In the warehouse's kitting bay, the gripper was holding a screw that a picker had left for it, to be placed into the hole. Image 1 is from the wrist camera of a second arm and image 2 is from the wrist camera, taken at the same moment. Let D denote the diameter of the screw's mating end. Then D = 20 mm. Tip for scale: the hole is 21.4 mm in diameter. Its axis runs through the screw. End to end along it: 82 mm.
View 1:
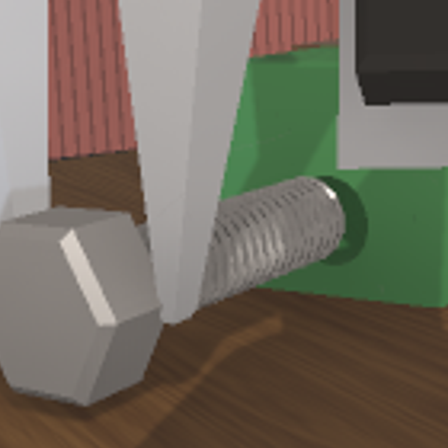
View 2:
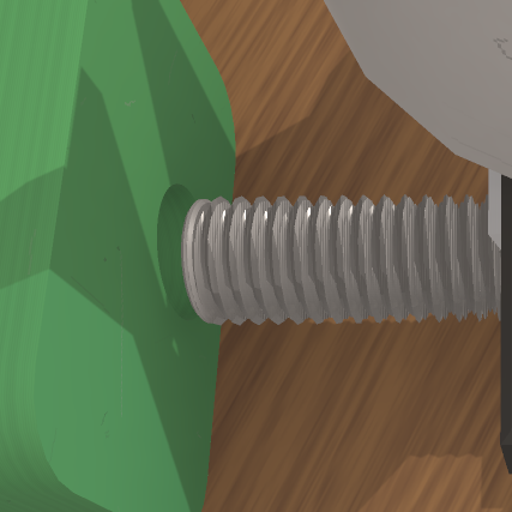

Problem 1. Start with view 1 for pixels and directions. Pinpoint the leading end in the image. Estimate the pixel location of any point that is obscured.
(311, 217)

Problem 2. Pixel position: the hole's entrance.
(329, 220)

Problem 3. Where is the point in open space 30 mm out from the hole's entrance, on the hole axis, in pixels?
(249, 250)

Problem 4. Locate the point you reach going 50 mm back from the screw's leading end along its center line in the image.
(161, 270)

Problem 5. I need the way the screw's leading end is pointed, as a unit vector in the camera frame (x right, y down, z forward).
[0.51, -0.09, 0.86]

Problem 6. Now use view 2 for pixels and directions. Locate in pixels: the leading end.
(203, 261)

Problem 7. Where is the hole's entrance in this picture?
(184, 252)

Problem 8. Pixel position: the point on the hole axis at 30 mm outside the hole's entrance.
(372, 248)

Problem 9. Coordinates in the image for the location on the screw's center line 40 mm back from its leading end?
(458, 258)

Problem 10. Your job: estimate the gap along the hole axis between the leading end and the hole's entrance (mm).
3.8 mm

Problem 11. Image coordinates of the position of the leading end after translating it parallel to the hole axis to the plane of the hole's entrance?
(179, 262)

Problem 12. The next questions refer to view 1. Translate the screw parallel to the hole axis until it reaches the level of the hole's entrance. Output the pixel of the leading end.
(321, 213)

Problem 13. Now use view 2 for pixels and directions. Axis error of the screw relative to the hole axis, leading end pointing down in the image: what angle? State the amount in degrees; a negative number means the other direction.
-1

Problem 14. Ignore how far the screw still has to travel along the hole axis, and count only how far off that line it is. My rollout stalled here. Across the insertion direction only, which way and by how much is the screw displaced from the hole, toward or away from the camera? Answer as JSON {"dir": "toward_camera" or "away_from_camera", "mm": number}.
{"dir": "toward_camera", "mm": 2.4}

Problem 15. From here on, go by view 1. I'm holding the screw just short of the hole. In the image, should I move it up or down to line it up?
down

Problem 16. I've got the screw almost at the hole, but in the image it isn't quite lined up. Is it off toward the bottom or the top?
top
